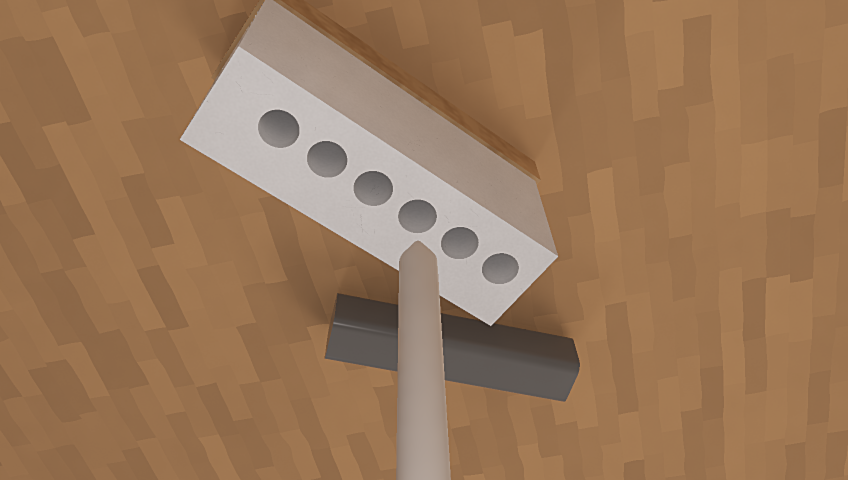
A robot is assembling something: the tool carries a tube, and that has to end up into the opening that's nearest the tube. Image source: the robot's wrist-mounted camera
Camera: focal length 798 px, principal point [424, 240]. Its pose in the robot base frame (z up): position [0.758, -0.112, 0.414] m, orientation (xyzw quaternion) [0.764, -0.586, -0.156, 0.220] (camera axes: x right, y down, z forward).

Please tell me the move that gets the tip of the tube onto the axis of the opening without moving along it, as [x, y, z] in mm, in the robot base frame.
[-3.8, -1.2, 0.0]
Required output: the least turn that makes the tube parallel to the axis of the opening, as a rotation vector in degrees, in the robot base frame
[0, 0, 0]
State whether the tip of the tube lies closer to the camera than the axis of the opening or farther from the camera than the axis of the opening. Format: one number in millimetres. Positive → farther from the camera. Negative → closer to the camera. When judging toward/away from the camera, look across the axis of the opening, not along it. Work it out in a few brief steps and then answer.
Leading end at [417, 244], opening at [417, 216]
Gap along the axis ≈ 20.6 mm
Pushed straight in, it lands at [416, 203]
Its miss has a component of 13.2 px closer to the camera
Scale that way ≈ 3.33 px/mm
Offset = 13.2 / 3.33 = 4.0 mm
So: -4.0
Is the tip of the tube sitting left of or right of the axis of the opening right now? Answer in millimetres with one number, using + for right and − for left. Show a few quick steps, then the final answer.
Leading end at [417, 244], opening at [417, 216]
Gap along the axis ≈ 20.6 mm
Pushed straight in, it lands at [416, 203]
Its miss has a component of 0.2 px left
Scale that way ≈ 3.81 px/mm
Offset = 0.2 / 3.81 = 0.1 mm
So: -0.1
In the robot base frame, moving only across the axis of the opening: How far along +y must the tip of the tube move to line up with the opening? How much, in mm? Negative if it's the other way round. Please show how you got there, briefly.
Move right ≈ 0.1 mm, along [0.28, -0.96, 0.00]
Move farther from the camera ≈ 4.0 mm, along [-0.96, -0.28, 0.00]
y: 0.1 × -0.96 + 4.0 × -0.28 = -1.2 mm
So: -1.2
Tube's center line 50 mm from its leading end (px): [421, 385]
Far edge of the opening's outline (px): [417, 233]
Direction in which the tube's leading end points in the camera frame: [-0.02, -0.52, 0.85]
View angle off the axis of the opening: 30°
